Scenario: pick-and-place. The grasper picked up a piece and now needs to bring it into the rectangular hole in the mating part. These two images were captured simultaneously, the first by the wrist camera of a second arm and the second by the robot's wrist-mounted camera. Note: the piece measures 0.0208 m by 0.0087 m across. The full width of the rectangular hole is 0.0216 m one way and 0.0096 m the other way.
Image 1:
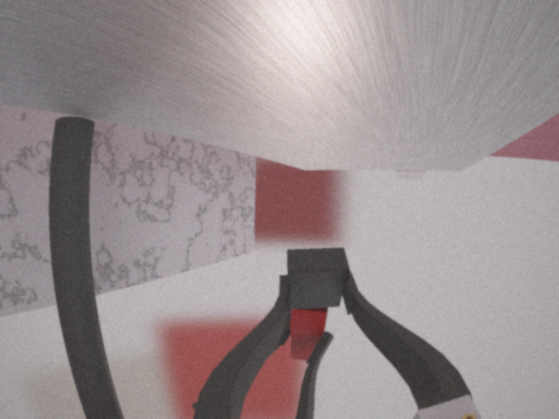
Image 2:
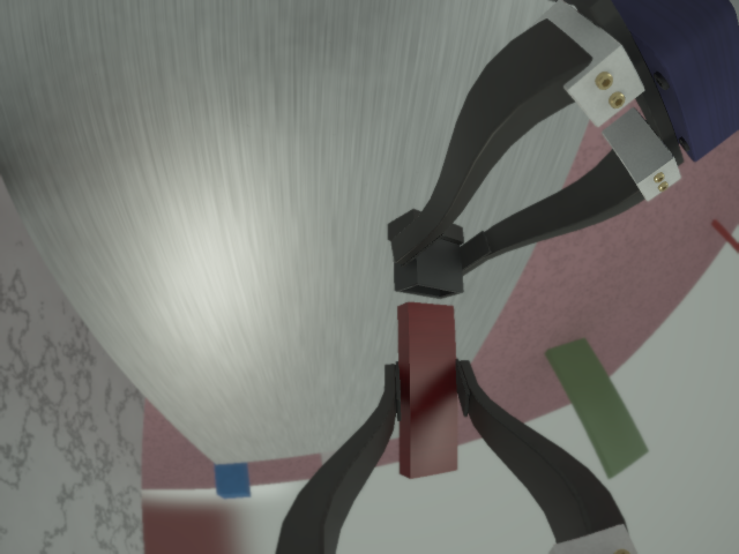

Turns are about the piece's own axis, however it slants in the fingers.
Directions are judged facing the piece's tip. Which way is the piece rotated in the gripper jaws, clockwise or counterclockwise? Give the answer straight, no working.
Counterclockwise
